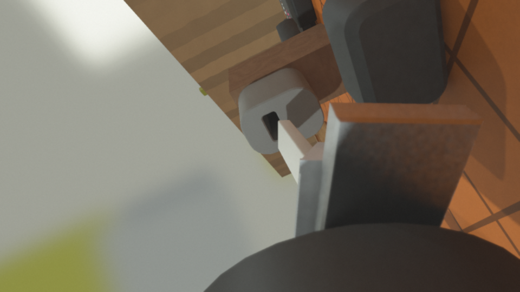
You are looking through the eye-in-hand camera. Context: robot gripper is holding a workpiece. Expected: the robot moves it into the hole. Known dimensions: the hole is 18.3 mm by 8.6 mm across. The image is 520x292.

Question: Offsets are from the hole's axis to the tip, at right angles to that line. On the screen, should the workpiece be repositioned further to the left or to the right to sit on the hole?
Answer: It should be repositioned further to the left.
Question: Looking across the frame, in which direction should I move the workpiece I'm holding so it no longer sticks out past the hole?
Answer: To the left.
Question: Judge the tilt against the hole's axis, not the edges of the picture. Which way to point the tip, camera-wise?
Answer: Toward the camera.
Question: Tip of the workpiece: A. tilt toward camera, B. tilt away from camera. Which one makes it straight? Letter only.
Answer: A
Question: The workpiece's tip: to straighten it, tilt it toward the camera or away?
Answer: Toward, by 11.7°.
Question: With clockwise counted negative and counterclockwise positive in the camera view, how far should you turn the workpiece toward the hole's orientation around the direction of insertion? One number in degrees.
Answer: +25.7°
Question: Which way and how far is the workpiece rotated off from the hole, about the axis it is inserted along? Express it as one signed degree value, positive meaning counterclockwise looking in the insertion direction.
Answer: -25.7°
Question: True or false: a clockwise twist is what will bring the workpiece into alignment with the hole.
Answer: False
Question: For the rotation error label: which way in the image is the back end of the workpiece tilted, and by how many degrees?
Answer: Right, 4.9°
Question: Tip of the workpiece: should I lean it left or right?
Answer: Right.
